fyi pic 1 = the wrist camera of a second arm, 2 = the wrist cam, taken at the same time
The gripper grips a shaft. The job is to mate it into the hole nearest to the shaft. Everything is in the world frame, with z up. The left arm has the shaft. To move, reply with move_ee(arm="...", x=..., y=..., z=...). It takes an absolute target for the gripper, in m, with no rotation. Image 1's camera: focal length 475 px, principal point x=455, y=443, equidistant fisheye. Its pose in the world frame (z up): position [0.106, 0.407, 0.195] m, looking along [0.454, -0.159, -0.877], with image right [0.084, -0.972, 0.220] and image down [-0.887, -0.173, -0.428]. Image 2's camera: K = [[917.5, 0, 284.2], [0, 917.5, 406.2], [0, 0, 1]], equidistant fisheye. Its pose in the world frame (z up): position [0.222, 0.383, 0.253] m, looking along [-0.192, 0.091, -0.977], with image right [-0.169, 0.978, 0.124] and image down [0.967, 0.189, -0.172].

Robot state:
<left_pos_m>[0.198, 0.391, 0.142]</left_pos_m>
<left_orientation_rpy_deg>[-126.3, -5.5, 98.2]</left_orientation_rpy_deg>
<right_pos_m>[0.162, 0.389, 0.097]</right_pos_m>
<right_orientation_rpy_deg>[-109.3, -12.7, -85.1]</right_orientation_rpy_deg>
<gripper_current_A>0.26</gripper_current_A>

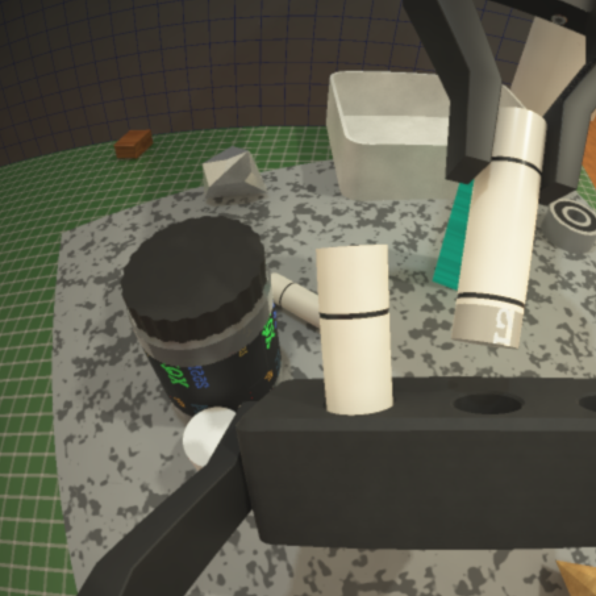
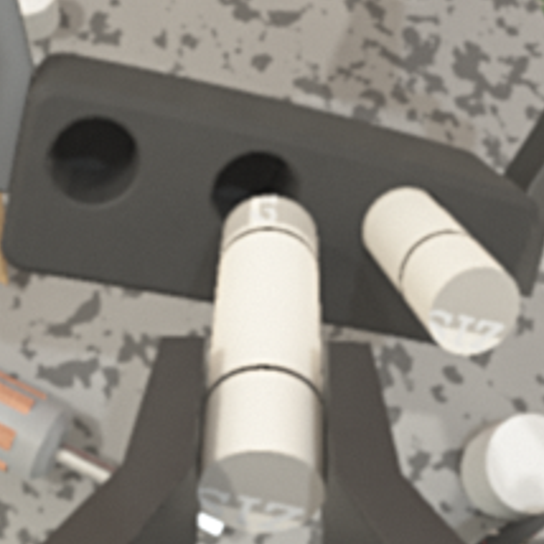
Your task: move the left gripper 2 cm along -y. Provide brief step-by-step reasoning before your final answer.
Now at [0.198, 0.391, 0.142]
Move by [0.000, -0.020, 0.000]
x: 0.198 + 0.000 = 0.198
y: 0.391 - 0.020 = 0.371
z: 0.142 + 0.000 = 0.142
Final answer: move_ee(arm="left", x=0.198, y=0.371, z=0.142)

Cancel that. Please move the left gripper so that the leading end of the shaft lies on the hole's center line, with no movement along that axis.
move_ee(arm="left", x=0.196, y=0.391, z=0.144)
